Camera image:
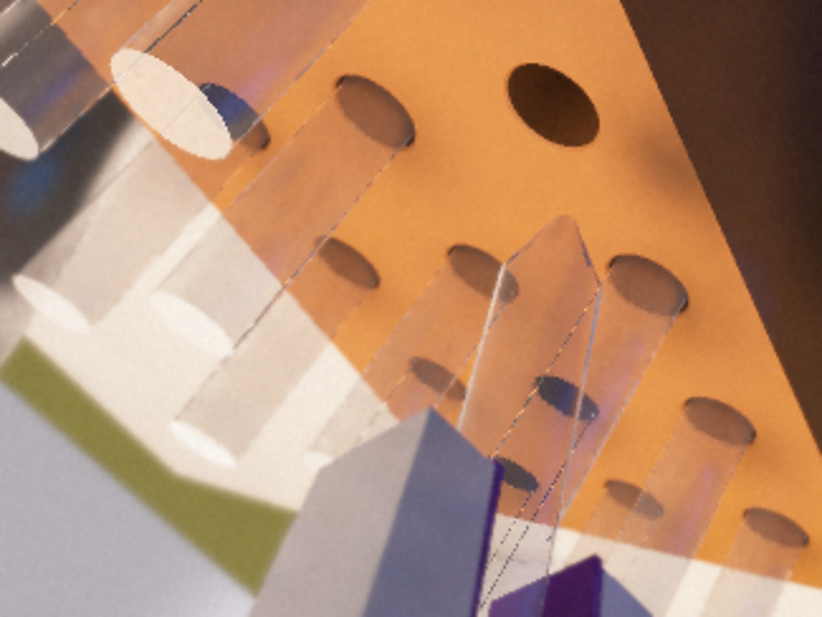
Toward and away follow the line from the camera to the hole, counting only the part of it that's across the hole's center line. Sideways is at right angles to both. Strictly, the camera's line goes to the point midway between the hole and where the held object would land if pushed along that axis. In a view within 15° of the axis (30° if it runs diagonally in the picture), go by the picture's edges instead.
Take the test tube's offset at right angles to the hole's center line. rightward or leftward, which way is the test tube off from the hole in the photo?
rightward
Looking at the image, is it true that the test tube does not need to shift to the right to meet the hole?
Yes
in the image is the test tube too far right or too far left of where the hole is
too far right
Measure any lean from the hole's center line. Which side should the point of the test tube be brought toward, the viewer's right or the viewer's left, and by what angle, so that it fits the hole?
The viewer's right, 13°
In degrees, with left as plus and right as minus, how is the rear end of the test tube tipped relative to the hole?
-13°
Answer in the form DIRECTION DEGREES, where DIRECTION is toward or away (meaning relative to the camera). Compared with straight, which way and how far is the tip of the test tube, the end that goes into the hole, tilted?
away 15
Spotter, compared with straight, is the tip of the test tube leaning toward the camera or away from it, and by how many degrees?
Away from the camera, 15°
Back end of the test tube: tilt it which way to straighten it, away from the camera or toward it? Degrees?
Away from the camera, 15°
